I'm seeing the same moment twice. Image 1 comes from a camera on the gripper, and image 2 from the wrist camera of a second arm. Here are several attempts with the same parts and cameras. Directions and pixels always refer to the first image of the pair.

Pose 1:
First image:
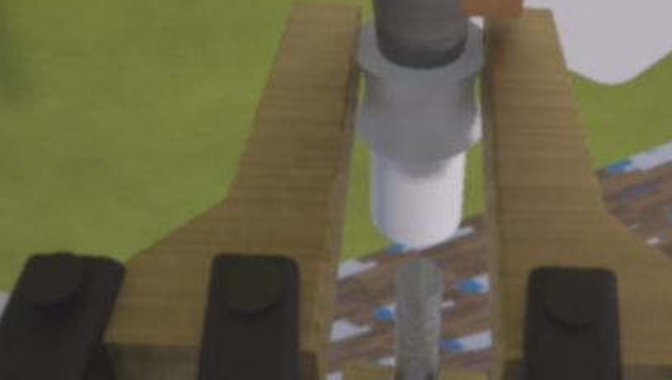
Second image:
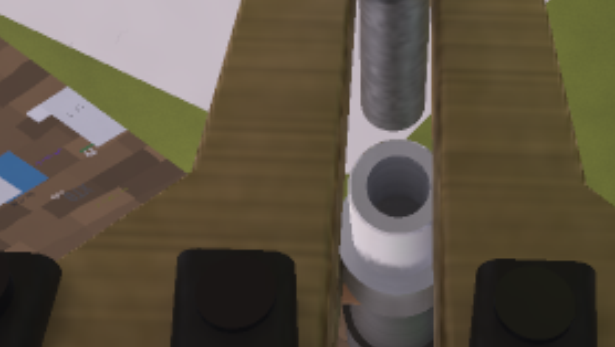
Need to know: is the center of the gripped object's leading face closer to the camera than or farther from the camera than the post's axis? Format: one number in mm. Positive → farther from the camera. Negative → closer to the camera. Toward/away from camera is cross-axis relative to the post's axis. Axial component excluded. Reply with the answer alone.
-1.1
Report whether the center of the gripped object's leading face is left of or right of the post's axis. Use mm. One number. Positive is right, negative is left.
-0.8
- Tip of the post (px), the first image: (419, 278)
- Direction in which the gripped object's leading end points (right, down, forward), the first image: [-0.02, 0.87, 0.50]

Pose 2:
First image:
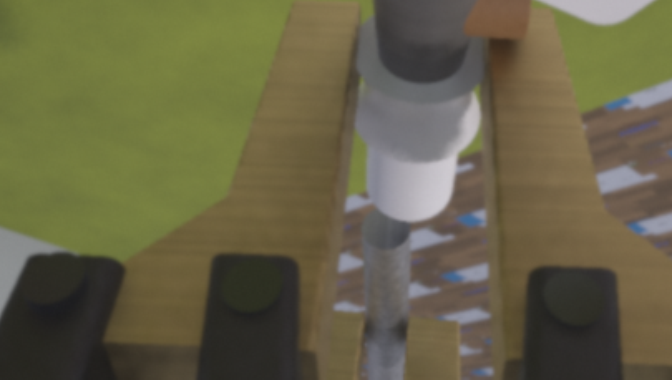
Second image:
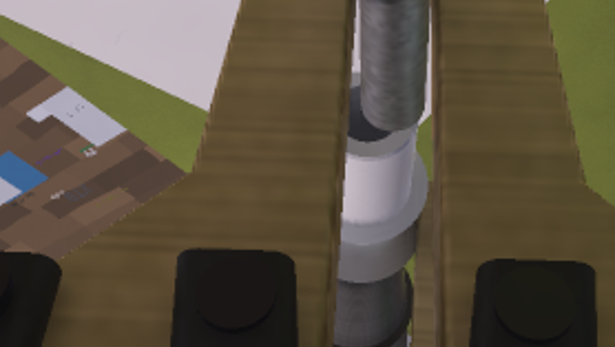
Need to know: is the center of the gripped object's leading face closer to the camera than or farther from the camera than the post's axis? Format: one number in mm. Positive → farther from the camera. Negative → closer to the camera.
2.4
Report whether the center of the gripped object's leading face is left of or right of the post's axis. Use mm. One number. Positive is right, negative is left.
3.0
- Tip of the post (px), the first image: (386, 227)
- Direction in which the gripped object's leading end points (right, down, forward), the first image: [-0.05, 0.74, 0.67]

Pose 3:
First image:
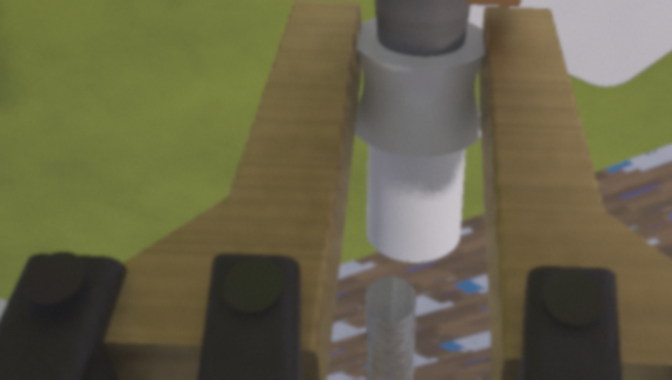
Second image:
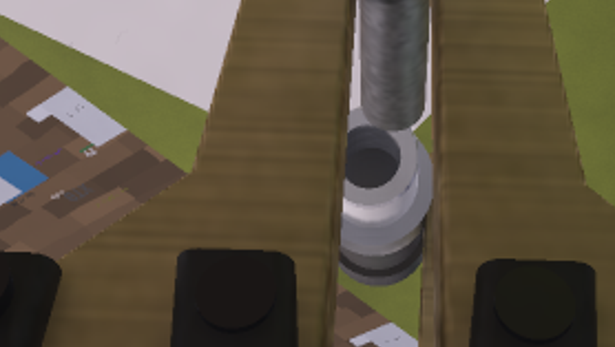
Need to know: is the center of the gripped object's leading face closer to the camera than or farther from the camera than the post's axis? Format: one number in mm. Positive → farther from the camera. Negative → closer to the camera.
0.8
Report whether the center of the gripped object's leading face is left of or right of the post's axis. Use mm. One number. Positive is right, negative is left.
2.7
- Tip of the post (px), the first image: (390, 298)
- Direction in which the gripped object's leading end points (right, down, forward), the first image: [-0.03, 0.94, 0.34]

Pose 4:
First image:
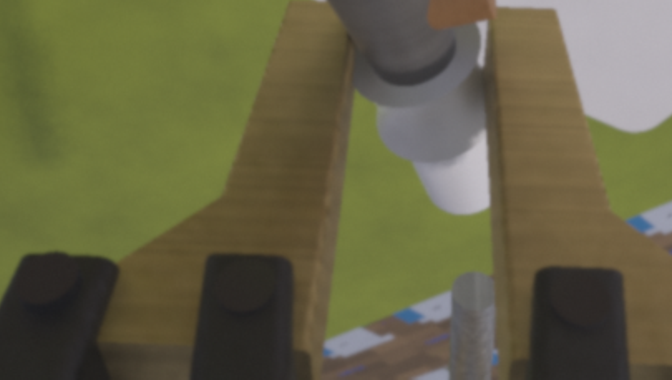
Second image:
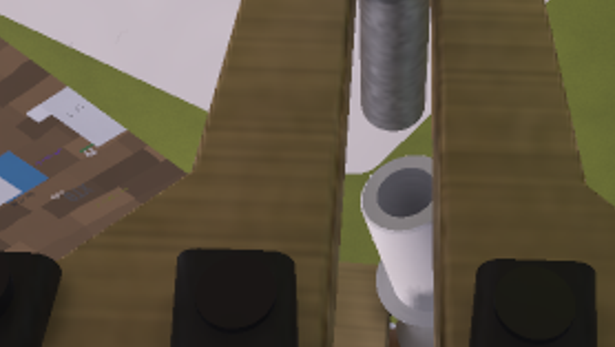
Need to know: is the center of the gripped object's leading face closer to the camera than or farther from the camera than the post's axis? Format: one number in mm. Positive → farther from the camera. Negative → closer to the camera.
1.2
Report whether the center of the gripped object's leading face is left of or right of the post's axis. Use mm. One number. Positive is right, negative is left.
-1.8
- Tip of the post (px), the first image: (474, 290)
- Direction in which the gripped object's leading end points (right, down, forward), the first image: [0.28, 0.69, 0.67]
